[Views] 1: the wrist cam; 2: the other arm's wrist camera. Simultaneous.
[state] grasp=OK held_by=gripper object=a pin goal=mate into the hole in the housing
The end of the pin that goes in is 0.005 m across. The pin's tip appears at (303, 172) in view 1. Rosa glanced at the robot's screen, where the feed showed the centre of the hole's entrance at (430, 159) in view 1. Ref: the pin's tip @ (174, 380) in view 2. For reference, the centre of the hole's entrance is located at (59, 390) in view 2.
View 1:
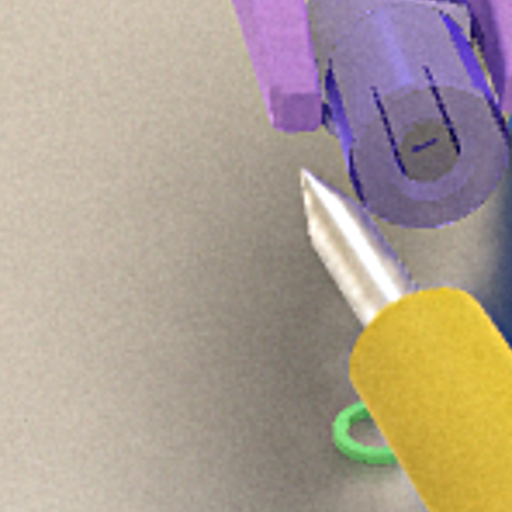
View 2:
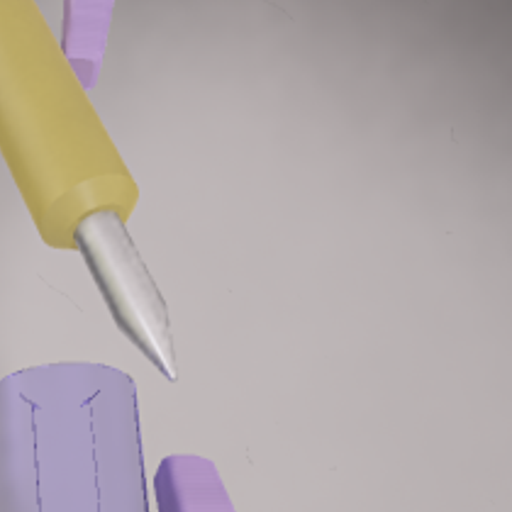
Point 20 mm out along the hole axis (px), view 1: (484, 300)
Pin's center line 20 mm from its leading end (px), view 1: (409, 336)
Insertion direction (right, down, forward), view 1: [-0.14, -0.71, 0.69]
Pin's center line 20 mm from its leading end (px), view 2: (93, 221)
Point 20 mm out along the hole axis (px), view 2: (45, 206)
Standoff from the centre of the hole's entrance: 0.8 mm
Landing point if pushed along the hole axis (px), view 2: (175, 388)
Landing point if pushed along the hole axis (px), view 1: (302, 167)
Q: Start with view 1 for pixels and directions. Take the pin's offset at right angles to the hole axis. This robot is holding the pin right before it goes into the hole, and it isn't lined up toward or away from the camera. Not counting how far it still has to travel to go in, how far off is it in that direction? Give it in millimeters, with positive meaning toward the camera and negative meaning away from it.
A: +3.2 mm
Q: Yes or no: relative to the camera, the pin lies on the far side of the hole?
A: No
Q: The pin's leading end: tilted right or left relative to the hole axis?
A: Left
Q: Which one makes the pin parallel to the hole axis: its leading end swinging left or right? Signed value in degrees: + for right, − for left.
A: +12.5
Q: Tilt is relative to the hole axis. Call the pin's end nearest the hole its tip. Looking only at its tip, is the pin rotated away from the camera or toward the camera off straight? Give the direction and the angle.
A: Toward the camera, 12.5°
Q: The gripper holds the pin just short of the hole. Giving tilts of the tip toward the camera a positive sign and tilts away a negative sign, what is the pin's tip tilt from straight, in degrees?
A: +12.5°
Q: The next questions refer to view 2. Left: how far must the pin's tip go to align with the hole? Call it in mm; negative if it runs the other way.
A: +10.3
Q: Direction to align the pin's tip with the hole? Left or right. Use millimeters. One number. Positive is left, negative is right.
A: +10.3
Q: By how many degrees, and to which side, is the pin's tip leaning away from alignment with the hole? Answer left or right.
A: 17.1 degrees, right
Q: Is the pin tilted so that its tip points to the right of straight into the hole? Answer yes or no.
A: yes
